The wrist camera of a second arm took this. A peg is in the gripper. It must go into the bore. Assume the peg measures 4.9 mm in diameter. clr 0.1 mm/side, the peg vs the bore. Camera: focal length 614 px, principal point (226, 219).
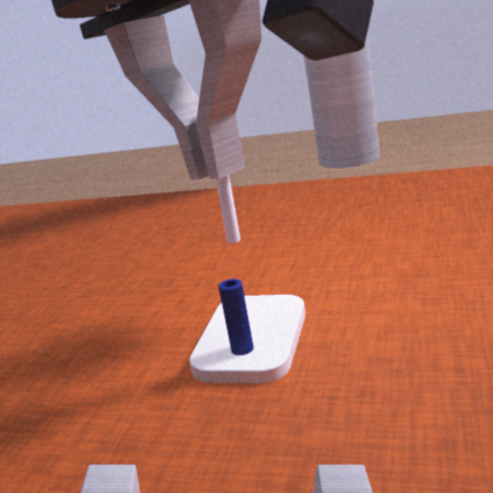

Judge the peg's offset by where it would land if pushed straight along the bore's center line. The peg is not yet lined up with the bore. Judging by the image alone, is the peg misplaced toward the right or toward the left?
Toward the right

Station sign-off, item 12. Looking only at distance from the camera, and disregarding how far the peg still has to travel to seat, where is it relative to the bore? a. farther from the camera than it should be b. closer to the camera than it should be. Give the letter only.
a

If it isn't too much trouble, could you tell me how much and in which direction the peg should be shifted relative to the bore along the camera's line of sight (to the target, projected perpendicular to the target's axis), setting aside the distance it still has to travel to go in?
3 mm toward the camera

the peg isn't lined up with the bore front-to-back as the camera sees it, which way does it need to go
forward, toward the camera
